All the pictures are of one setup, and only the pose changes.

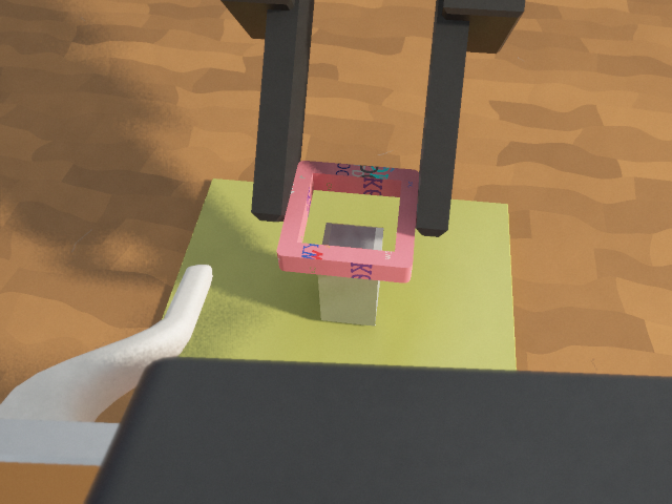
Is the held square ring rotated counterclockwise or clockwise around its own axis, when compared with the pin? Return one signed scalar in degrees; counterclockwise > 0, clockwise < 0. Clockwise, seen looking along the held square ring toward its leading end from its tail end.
0.0

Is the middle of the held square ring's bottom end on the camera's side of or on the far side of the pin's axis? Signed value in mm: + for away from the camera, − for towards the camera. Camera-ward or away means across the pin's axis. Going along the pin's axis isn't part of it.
0

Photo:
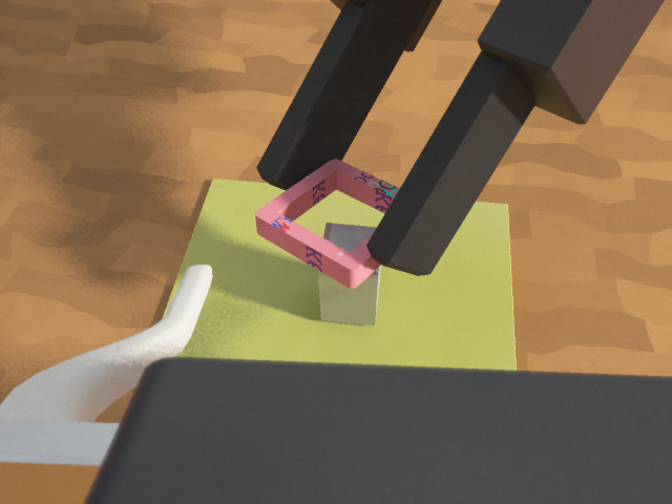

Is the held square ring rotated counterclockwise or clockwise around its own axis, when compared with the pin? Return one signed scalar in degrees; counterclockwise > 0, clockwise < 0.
-31.6

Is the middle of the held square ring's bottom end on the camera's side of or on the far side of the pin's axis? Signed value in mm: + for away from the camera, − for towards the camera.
1

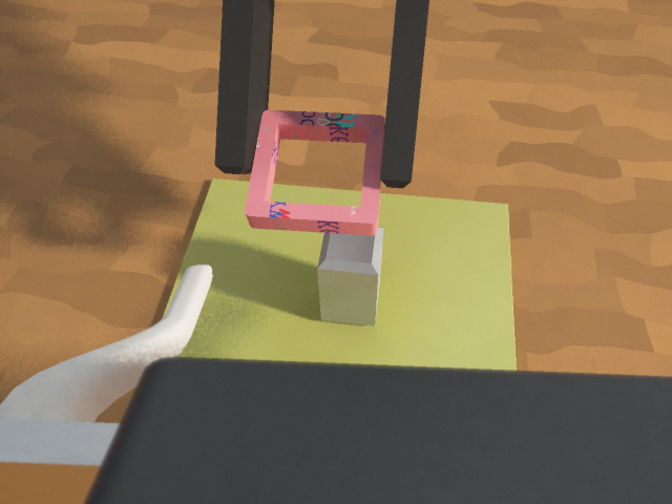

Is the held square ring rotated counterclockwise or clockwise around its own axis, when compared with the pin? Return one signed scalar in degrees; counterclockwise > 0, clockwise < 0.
2.0

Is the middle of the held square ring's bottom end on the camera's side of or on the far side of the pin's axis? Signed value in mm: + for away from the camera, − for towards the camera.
11

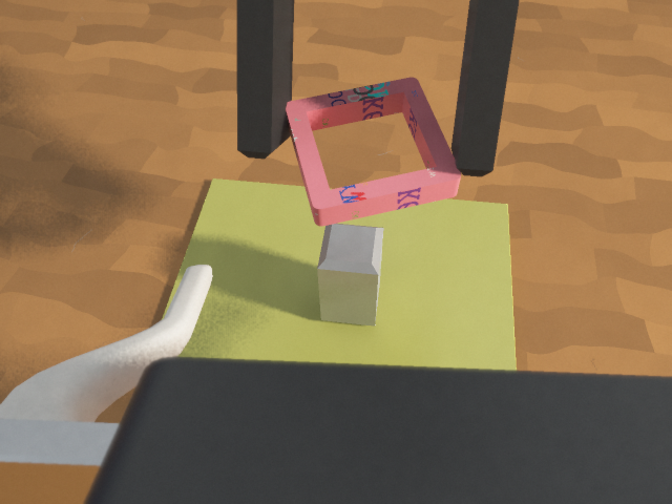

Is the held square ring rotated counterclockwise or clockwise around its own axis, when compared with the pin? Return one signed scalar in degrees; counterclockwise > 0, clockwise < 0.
21.4

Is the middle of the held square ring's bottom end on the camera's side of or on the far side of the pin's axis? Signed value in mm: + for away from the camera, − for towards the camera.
2

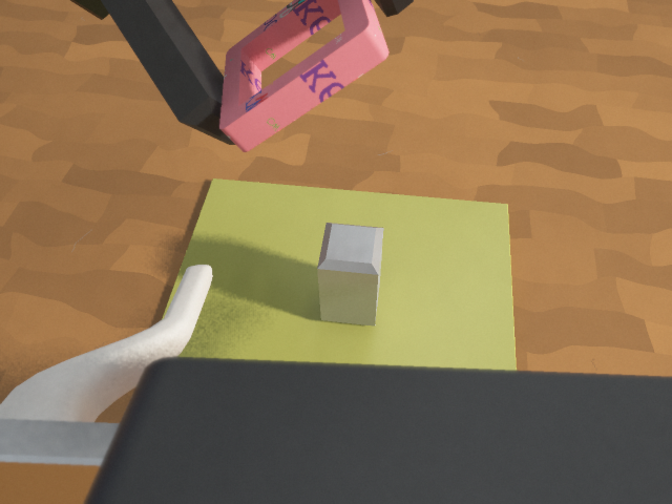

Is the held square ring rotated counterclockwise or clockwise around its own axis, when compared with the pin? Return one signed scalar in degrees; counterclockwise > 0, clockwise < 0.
15.8

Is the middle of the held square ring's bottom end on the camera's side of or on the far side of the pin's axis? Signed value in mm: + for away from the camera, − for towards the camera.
1

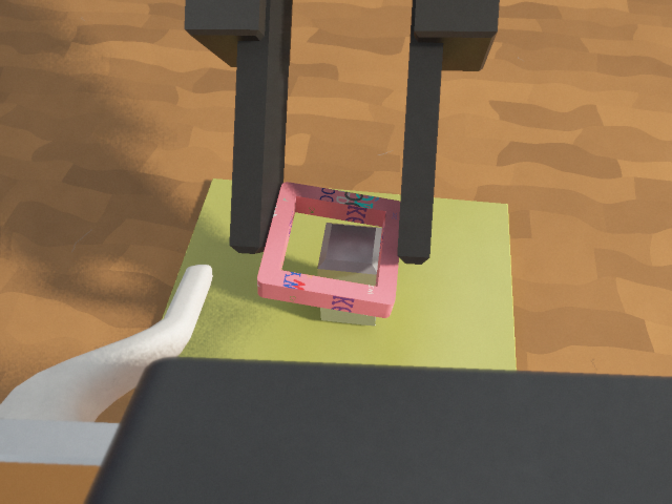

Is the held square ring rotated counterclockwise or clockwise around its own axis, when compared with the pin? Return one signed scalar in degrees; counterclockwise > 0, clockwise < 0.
0.0

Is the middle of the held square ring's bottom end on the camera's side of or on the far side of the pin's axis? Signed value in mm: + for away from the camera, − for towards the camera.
-7

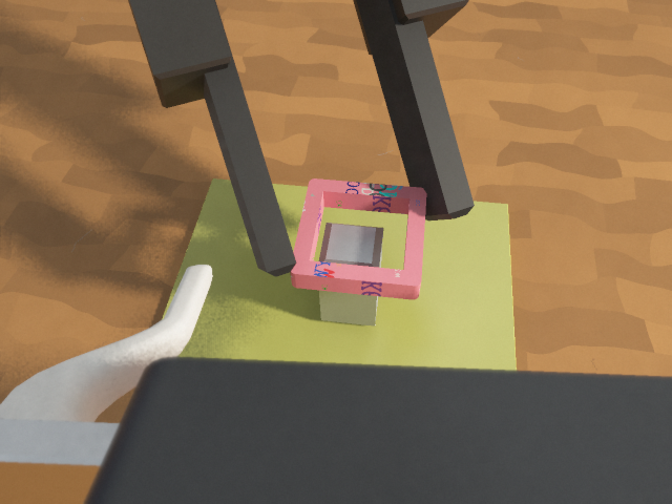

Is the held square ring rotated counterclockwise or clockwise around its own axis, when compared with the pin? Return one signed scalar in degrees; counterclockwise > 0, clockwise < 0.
0.0

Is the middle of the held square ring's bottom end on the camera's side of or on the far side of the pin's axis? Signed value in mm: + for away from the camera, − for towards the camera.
0

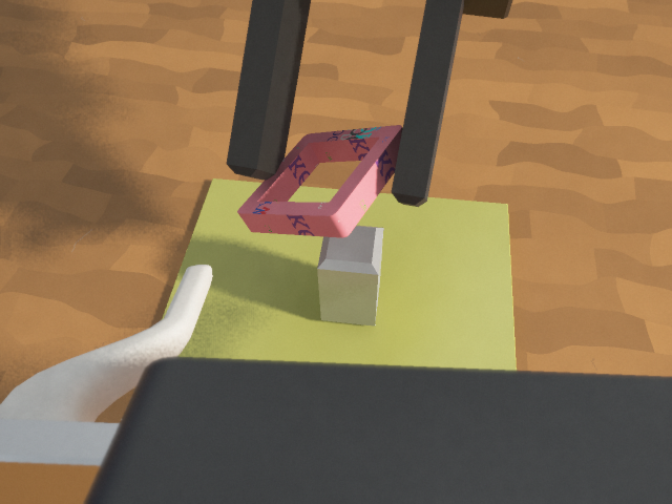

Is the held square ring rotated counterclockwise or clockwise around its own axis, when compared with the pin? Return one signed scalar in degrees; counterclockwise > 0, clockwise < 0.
-22.9

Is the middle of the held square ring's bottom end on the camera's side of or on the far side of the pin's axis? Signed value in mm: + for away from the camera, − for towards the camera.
2
